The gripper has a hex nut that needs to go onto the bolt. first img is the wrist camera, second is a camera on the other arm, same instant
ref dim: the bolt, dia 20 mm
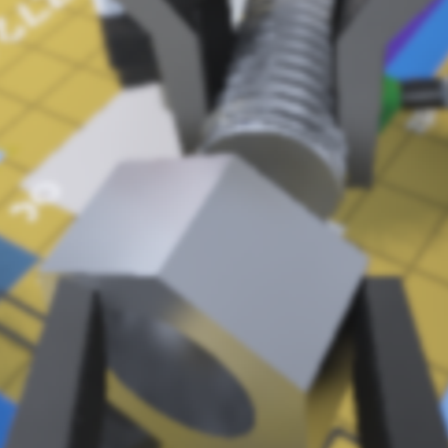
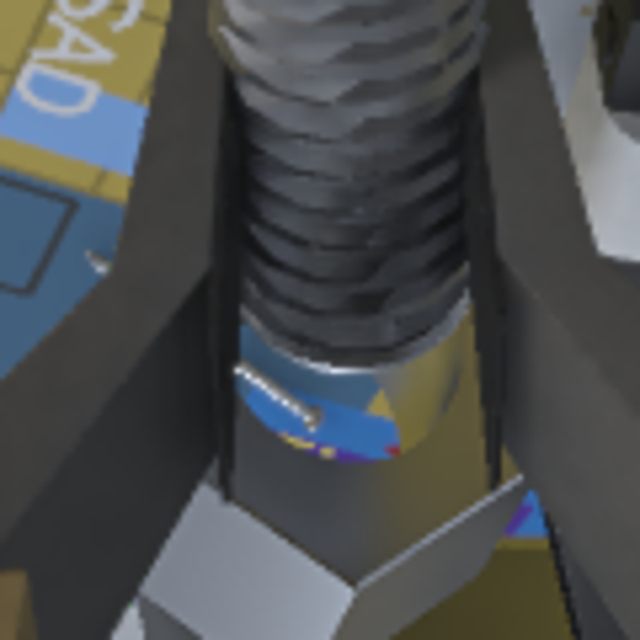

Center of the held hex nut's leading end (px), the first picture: (242, 254)
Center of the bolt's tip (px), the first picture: (266, 185)
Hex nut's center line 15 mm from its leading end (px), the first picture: (180, 360)
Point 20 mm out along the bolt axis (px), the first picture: (236, 313)
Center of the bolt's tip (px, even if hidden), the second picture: (355, 260)
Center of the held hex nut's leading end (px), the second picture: (340, 323)
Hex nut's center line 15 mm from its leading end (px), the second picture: (291, 427)
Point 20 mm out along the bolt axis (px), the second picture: (360, 440)
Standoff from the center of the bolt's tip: 9 mm
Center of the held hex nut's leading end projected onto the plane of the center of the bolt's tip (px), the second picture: (337, 236)
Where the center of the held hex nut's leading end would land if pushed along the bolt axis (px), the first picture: (256, 197)

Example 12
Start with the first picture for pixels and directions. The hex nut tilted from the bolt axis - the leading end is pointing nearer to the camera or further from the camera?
Nearer

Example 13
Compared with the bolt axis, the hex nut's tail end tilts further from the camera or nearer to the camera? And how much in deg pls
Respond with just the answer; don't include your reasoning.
Further, 11°

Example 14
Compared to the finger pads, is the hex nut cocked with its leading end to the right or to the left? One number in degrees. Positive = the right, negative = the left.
27

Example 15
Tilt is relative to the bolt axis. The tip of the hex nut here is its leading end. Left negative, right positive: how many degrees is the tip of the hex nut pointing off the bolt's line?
15°

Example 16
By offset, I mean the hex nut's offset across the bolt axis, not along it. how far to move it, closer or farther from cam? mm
closer, 2 mm
